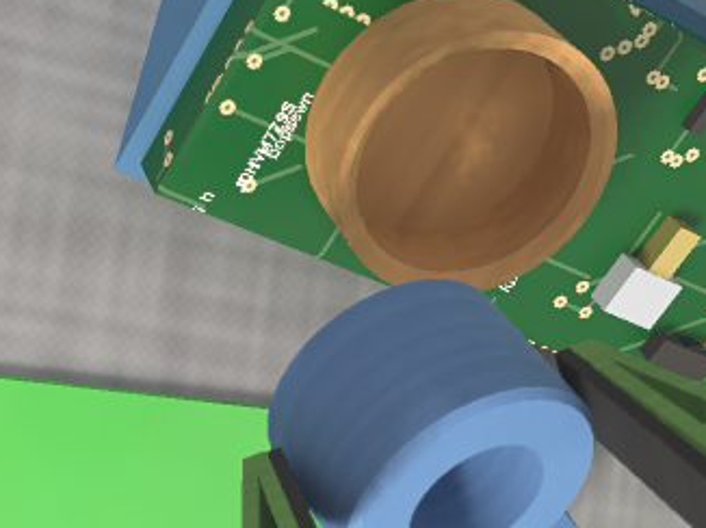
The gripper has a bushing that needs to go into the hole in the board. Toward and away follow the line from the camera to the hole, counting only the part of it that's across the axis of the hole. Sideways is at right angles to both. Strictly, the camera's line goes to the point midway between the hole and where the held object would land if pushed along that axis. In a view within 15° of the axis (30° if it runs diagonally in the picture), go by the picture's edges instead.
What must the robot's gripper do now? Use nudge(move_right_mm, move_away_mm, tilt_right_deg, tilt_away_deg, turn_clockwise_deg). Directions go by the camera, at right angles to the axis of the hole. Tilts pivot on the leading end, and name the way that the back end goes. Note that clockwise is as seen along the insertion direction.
nudge(22.5, 0.5, -4, -12, 0)
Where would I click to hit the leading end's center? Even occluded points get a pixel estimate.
(386, 385)
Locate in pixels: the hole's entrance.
(479, 170)
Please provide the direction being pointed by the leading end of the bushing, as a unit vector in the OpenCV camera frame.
[-0.37, -0.62, 0.69]
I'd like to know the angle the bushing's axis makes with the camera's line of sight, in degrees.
53
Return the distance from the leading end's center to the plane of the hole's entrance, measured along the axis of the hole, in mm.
22
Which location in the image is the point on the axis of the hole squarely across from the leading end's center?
(563, 264)
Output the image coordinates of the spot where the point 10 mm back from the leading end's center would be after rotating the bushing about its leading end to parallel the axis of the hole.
(420, 440)
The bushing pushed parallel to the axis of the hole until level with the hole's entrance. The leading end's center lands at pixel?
(321, 281)
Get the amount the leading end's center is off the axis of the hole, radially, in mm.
22
